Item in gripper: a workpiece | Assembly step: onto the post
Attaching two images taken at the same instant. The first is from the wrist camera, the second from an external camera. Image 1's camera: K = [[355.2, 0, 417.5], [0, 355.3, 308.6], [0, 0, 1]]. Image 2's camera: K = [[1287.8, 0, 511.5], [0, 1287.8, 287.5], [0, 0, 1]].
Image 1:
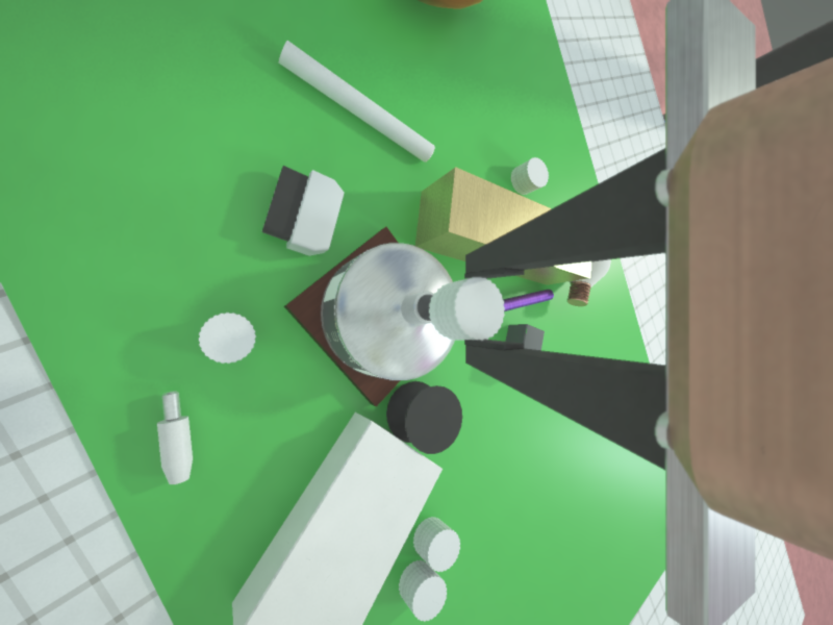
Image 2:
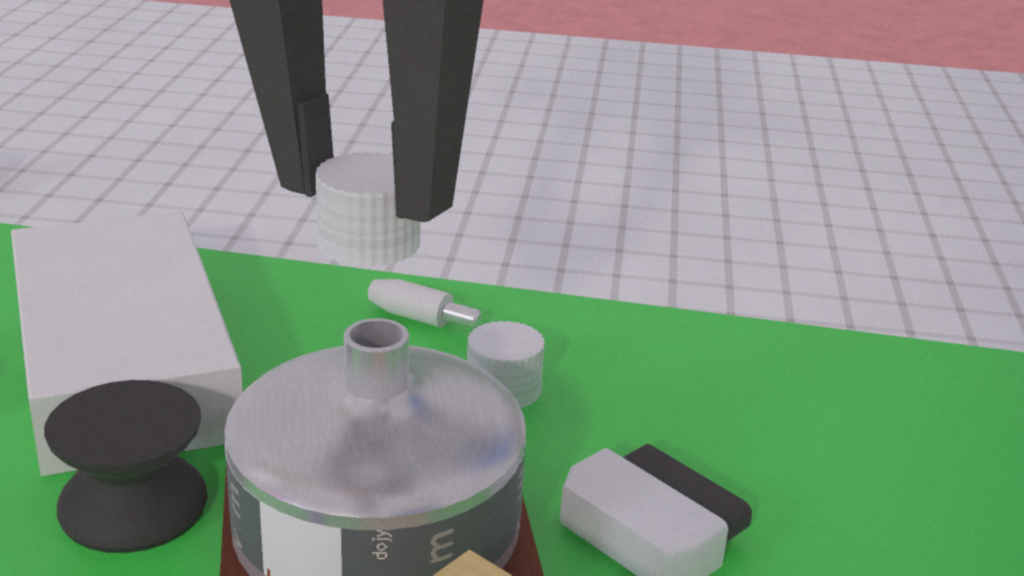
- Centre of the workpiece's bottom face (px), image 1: [453, 311]
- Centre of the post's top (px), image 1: [428, 307]
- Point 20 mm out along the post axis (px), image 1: [457, 303]
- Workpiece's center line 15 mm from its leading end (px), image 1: [480, 308]
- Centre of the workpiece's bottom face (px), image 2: [369, 242]
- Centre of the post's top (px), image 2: [376, 334]
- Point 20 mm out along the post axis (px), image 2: [376, 245]
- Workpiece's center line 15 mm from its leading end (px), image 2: [368, 172]
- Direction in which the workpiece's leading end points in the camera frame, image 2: [-0.05, 0.88, 0.48]
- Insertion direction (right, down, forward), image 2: [-0.05, 0.88, 0.48]
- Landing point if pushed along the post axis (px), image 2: [369, 326]
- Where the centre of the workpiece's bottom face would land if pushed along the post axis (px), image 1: [425, 314]

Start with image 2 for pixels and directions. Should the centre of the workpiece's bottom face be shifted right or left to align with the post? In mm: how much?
Right, 1.3 mm

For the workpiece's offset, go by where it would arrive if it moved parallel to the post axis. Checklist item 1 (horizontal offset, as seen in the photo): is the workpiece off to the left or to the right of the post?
Left

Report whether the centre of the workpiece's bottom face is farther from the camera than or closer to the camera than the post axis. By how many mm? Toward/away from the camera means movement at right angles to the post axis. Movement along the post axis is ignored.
Farther, 2.9 mm

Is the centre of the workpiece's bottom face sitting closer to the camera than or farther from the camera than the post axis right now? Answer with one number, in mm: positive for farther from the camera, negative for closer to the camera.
2.9

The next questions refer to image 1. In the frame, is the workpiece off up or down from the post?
down

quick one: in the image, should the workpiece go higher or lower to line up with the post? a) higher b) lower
a
